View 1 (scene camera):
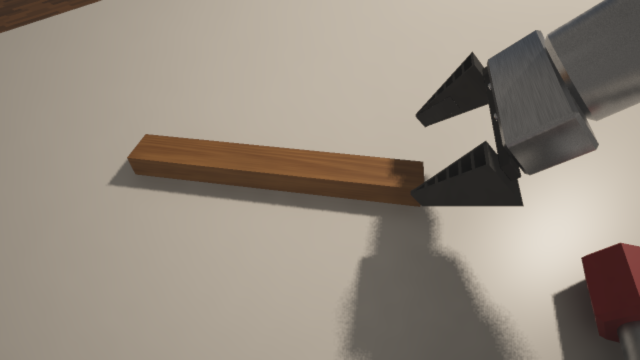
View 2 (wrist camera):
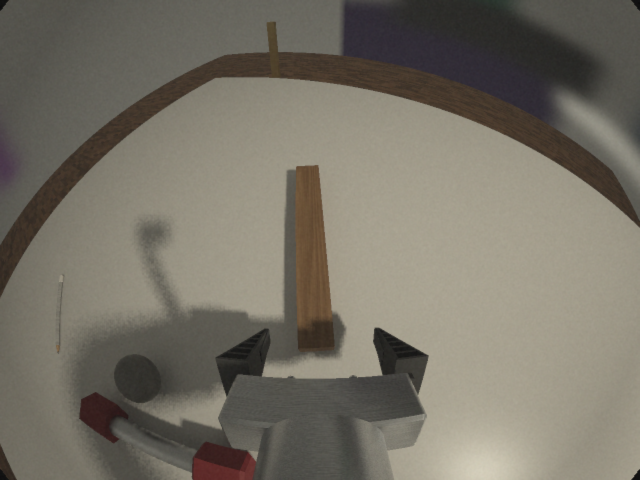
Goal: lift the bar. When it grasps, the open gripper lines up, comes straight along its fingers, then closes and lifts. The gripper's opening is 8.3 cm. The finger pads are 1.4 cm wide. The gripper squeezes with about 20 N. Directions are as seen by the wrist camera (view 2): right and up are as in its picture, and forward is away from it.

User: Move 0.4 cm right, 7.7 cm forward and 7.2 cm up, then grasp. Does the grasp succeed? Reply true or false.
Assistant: true
